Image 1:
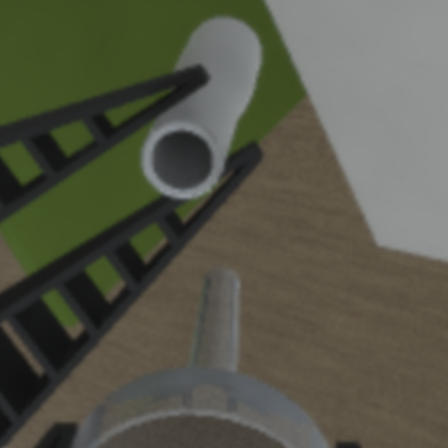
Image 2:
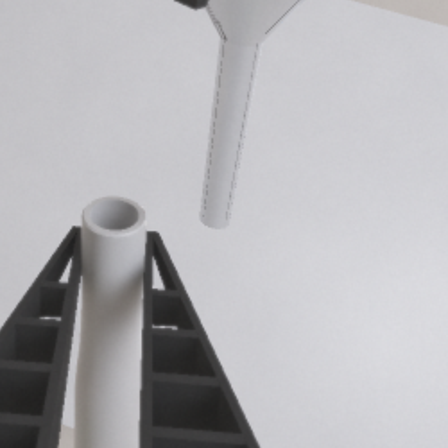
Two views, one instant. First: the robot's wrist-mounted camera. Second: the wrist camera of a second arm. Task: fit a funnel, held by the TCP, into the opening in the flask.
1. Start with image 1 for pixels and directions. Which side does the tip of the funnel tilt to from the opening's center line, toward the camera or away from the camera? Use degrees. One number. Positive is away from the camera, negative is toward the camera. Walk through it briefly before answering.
If it were straight, the funnel would be seen about 24° from end-on
It's seen about 25° from end-on
Its back end leans 25 - 24 = 1° away from the camera, so its tip points toward the camera
Answer: -1

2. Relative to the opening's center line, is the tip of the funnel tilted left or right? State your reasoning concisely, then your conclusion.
Tip at (221, 283)
50 mm back along its center line: (205, 437)
If it were straight, that would be at (187, 430)
The difference has a component of 20.0 px right
At about 7.25 px/mm, that's 20.0 / 7.25 = 2.8 mm
Its back end leans asin(2.8 / 50) = 3° that way, so its tip points left
Answer: left

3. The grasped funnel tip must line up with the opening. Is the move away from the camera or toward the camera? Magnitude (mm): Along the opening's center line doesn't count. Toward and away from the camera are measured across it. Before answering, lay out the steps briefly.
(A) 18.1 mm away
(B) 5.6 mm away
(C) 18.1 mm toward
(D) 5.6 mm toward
Image 1: tip at (221, 283), opening at (182, 160)
Image 2: tip at (214, 219), opening at (114, 214)
Let g be the gap along the axis, d the offset away from image 1's camera, and s the offset to the right in image 1
s ≈ 12.9 mm
In image 1 it looks 17.6 mm out along the axis: 0.34 g + 0.94 d - 0.08 s = 17.6
In image 2 it looks -0.2 mm out along the axis: 0.8 g - 0.48 d + 0.36 s = -0.2
Solving: g = 4.8 mm, d = 18.1 mm
Answer: C
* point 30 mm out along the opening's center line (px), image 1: (158, 221)
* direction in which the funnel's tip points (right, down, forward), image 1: [0.09, -0.28, 0.95]
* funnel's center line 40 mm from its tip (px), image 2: (240, 44)
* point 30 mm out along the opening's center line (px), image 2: (117, 95)
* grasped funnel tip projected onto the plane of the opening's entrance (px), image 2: (212, 238)
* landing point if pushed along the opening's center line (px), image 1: (223, 272)
